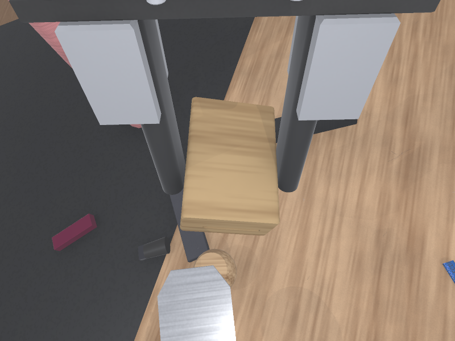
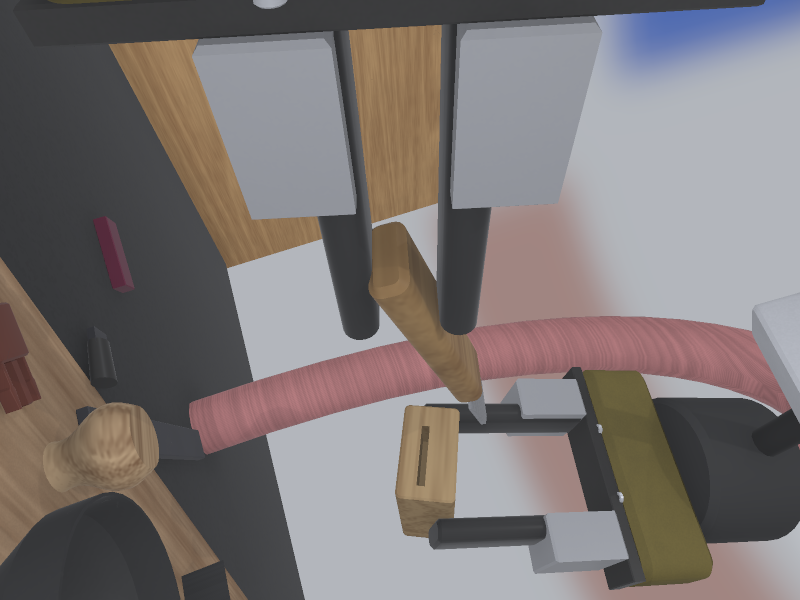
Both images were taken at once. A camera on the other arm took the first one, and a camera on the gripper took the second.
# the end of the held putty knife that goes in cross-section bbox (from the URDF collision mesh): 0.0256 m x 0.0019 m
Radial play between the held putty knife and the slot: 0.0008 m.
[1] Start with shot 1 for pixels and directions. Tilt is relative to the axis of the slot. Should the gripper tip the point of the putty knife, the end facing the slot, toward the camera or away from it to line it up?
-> Away from it
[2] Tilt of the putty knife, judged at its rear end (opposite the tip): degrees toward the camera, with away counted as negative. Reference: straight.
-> -16°
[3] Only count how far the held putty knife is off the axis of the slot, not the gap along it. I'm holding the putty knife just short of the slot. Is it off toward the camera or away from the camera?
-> It's off toward the camera.
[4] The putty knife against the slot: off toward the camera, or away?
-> toward the camera
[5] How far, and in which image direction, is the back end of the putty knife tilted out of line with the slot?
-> 8° to the right
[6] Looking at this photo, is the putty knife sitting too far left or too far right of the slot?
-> It's sitting too far left.
